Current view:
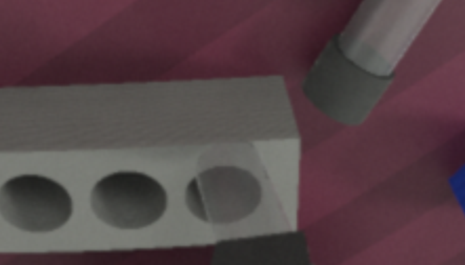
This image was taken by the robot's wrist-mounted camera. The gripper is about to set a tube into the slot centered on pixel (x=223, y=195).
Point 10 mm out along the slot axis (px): x=227, y=224
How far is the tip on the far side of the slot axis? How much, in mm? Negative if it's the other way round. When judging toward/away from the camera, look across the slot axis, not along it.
-16
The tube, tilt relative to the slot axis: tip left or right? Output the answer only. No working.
Left
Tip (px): x=228, y=165
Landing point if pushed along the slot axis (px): x=224, y=143
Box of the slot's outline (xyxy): [184, 165, 261, 224]
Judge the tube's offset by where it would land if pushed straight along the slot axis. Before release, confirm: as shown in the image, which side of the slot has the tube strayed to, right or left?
Right
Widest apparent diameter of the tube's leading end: 62 px
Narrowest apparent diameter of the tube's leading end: 48 px
